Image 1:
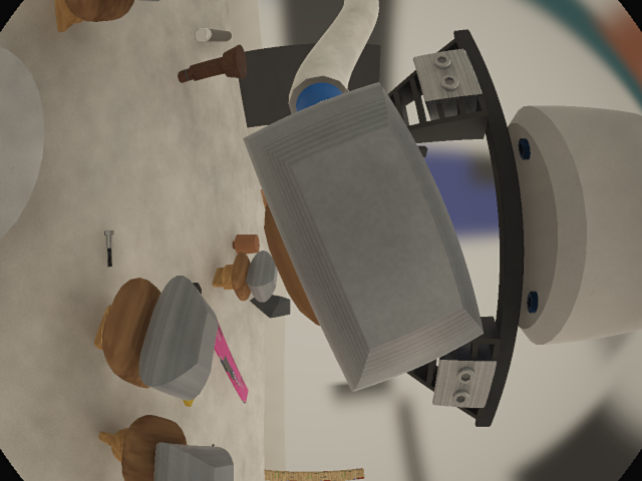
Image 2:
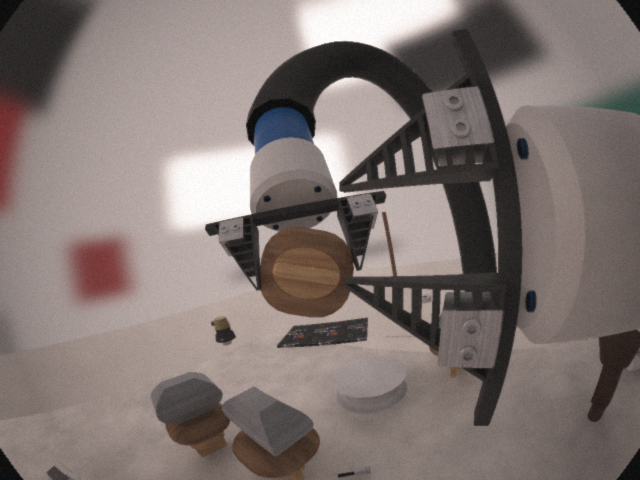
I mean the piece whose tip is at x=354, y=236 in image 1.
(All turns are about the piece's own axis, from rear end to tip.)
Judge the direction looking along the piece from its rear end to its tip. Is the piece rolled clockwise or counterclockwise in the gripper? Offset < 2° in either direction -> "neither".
Counterclockwise
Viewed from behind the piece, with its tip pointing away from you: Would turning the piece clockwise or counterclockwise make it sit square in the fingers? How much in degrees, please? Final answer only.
20° clockwise
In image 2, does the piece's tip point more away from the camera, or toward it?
Toward
